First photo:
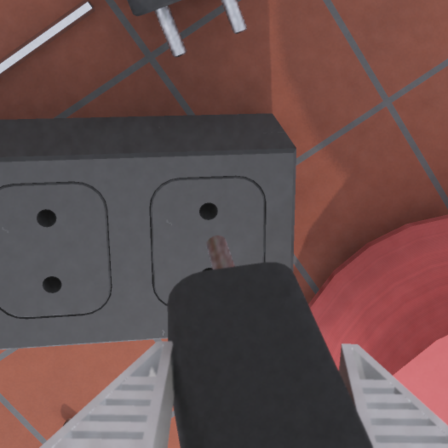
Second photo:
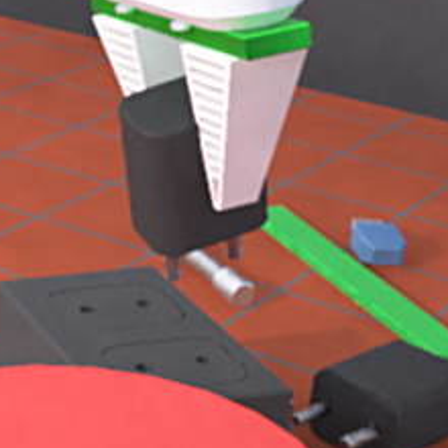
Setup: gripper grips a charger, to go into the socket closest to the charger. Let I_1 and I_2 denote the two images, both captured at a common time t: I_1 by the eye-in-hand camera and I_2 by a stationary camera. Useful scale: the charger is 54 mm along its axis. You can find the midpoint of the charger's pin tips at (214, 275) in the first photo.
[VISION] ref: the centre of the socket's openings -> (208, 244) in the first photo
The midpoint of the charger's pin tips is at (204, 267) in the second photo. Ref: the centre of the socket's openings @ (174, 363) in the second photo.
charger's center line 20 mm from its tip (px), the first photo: (235, 348)
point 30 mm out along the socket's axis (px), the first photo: (217, 304)
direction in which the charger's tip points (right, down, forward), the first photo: [-0.25, -0.48, 0.84]
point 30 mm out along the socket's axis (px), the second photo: (184, 266)
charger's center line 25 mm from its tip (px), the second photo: (197, 192)
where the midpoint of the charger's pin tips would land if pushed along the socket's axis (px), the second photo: (193, 360)
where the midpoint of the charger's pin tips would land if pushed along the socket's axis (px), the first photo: (207, 221)

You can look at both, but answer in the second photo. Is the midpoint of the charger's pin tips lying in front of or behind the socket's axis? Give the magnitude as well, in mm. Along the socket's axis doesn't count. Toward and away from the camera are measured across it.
3.5 mm behind

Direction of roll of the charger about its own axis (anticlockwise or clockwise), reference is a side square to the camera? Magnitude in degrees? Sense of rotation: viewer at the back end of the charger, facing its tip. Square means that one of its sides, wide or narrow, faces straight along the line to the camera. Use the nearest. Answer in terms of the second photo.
23° anticlockwise

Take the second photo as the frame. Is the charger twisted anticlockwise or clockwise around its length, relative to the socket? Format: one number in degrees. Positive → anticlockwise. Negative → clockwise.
0

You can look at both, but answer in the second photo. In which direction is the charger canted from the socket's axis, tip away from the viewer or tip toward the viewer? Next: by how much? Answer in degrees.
14° away

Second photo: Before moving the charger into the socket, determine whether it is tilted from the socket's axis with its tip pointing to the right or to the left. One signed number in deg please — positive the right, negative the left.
+9
